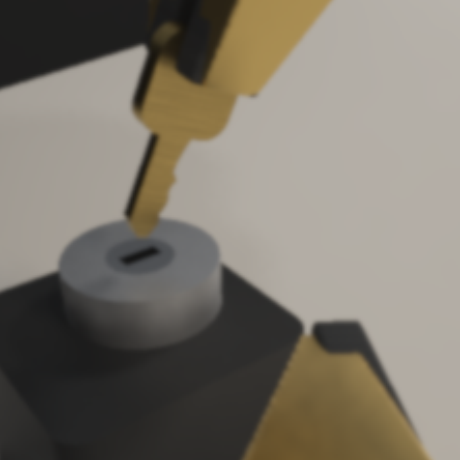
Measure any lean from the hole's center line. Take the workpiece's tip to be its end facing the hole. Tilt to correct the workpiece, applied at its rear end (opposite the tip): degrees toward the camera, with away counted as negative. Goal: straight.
4°
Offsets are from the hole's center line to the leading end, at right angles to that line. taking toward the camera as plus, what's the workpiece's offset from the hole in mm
+3.4 mm
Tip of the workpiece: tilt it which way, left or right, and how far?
22° to the right
